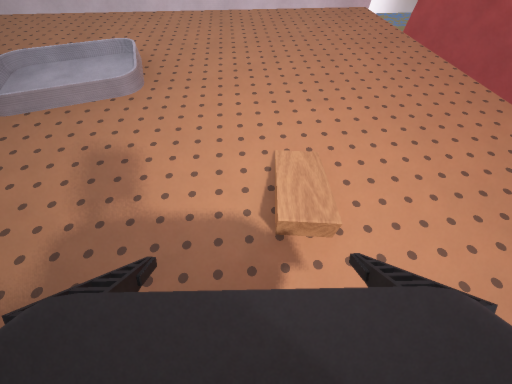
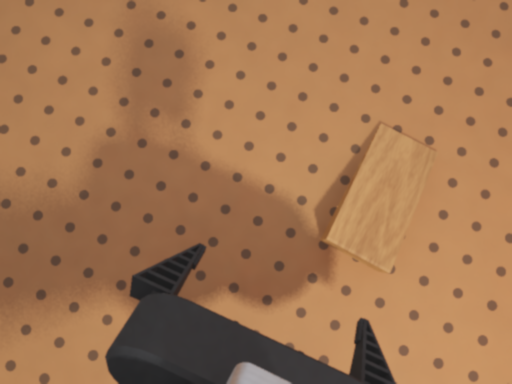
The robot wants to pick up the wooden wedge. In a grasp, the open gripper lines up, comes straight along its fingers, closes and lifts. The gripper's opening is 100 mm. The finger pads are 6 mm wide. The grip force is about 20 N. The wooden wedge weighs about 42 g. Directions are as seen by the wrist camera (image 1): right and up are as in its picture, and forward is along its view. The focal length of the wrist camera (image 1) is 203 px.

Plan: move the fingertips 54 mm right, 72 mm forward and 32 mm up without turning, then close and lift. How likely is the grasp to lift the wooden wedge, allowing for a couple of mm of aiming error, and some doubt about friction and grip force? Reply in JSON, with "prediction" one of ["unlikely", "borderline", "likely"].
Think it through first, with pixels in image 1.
Open fingertips: (259, 196) and (373, 195)
Their height above the table: 17 mm
Way in: clear.
The fingers overlap it by 11 mm from their tips.
Width at the pads: 48 mm
Once gripped, the pads press on it head-on.
Weight: about 42 g
Center of mass: (302, 194)
The pads can hold that.
Answer: {"prediction": "likely"}
